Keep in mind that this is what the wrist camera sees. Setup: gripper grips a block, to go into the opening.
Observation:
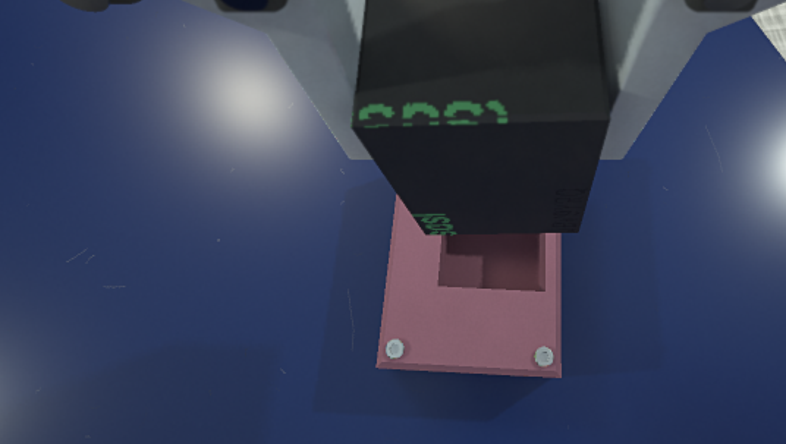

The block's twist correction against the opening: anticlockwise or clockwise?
The twist correction is clockwise.
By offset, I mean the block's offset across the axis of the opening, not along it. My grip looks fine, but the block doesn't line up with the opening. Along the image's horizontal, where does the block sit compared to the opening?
To the right of it.
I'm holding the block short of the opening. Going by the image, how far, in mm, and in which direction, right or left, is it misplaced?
1.3 mm, right
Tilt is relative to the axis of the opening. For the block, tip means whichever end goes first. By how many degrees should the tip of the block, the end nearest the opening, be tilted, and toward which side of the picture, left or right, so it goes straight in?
4° to the left
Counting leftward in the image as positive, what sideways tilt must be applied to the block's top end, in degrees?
-4°
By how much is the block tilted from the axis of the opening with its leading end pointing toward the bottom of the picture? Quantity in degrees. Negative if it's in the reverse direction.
+1
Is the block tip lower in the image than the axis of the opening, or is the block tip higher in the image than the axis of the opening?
Higher
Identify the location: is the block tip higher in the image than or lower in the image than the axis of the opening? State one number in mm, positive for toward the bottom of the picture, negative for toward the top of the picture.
-2.9
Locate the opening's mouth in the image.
(493, 247)
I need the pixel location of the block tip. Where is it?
(501, 180)
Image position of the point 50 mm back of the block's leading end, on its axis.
(484, 76)
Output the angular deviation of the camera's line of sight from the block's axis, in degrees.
19°
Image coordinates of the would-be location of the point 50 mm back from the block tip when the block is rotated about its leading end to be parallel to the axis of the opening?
(507, 81)
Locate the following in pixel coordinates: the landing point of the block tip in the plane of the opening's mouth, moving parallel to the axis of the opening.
(497, 238)
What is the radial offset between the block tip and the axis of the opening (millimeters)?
3.1 mm
